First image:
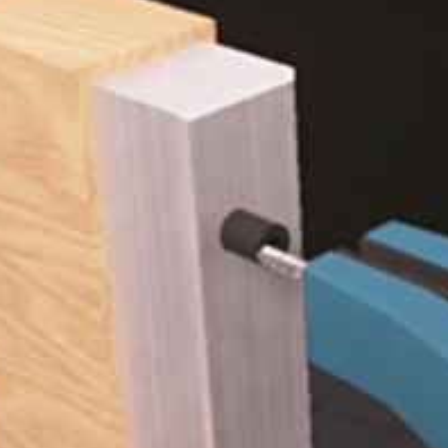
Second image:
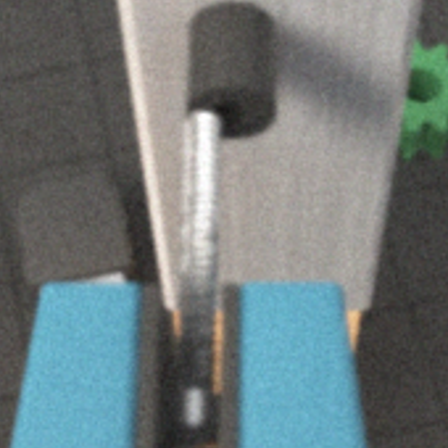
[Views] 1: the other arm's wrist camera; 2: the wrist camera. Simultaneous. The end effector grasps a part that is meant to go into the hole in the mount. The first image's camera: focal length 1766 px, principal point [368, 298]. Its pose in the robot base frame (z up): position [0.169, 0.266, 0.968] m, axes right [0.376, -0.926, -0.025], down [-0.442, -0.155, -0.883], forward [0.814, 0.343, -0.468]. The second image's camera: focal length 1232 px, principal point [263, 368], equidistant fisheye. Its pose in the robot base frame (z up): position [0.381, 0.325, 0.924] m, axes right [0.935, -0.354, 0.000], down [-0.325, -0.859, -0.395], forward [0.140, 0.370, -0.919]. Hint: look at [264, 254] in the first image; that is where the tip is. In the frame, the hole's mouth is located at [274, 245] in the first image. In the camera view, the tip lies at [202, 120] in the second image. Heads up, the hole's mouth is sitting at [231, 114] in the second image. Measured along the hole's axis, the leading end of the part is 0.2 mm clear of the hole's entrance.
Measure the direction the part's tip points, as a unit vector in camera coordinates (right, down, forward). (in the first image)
[-0.73, -0.30, 0.61]
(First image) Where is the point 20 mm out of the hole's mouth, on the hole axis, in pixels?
[364, 282]
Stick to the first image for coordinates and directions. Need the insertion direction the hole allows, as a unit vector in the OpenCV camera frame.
[-0.73, -0.30, 0.61]
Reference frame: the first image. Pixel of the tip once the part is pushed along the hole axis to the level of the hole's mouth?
[263, 254]
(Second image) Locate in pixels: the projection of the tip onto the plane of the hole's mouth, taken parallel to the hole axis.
[203, 119]
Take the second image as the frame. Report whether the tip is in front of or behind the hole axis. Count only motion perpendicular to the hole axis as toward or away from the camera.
Behind
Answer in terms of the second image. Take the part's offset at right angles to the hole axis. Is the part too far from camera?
Yes
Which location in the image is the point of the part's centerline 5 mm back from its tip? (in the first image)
[286, 263]
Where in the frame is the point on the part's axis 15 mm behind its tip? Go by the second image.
[198, 283]
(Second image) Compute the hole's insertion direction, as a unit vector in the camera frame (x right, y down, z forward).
[0.00, -0.92, 0.40]
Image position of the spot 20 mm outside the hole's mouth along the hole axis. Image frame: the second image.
[227, 338]
